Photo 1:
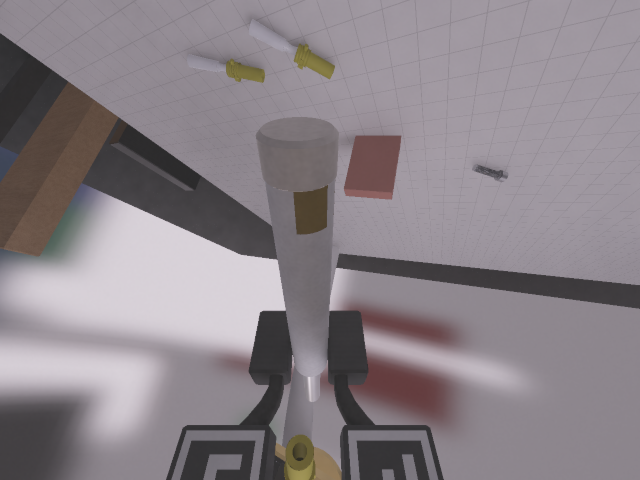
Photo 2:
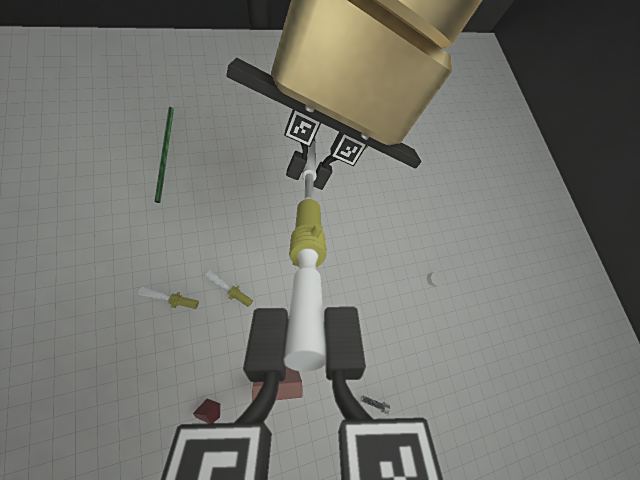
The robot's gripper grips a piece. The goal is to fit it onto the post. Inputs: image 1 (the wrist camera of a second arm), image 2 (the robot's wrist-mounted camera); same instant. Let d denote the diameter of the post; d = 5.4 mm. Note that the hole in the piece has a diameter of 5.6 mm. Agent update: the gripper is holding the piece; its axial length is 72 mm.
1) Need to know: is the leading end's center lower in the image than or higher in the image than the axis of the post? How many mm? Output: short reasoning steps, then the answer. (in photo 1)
Leading end at [299, 451], post at [312, 393]
Gap along the axis ≈ 25.2 mm
Pushed straight on, it lands at [295, 436]
Its miss has a component of 43.2 px toward the bottom of the picture
Scale that way ≈ 3.54 px/mm
Offset = 43.2 / 3.54 = 12.2 mm
So: Lower, 12.2 mm
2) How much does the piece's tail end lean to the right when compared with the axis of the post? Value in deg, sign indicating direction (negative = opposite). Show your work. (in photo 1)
Leading end at [299, 451]
30 mm back along its center line: [299, 472]
If it were straight, that would be at [303, 463]
The difference has a component of 3.0 px to the left
At about 2.18 px/mm, that's 3.0 / 2.18 = 1.4 mm
Its tail end leans asin(1.4 / 30) = 3° that way, so its leading end points to the right
So: -3
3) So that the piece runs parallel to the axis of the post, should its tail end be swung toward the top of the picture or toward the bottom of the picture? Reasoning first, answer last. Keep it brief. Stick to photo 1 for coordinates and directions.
Leading end at [299, 451]
30 mm back along its center line: [299, 472]
If it were straight, that would be at [303, 463]
The difference has a component of 8.6 px toward the bottom of the picture
At about 2.94 px/mm, that's 8.6 / 2.94 = 2.9 mm
Its tail end leans asin(2.9 / 30) = 6° that way, so its leading end points toward the top of the picture
So: Up
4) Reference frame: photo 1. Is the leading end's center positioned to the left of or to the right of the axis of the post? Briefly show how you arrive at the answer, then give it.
Leading end at [299, 451], post at [312, 393]
Gap along the axis ≈ 25.2 mm
Pushed straight on, it lands at [295, 436]
Its miss has a component of 15.3 px to the left
Scale that way ≈ 2.99 px/mm
Offset = 15.3 / 2.99 = 5.1 mm
So: Left
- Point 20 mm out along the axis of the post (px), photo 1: [313, 410]
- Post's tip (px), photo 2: [308, 200]
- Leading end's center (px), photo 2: [308, 208]
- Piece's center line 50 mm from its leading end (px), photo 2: [306, 291]
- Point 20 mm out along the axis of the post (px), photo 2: [308, 223]
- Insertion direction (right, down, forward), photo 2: [-0.02, -0.70, 0.72]
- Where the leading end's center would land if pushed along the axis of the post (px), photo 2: [309, 180]
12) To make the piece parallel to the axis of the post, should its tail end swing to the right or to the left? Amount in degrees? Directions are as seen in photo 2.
0 degrees
